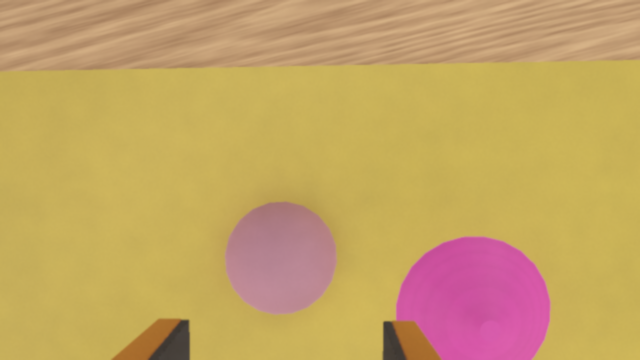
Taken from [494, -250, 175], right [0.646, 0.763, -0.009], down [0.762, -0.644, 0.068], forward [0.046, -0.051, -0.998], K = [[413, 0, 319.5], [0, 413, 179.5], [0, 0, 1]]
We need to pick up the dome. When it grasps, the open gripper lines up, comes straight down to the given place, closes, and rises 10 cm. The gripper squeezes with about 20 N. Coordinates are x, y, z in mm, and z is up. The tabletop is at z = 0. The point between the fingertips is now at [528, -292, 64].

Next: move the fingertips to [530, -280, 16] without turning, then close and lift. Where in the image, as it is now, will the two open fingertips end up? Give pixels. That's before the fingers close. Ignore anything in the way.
[255, 271] and [391, 272]

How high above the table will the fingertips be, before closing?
16 mm

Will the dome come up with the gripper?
No
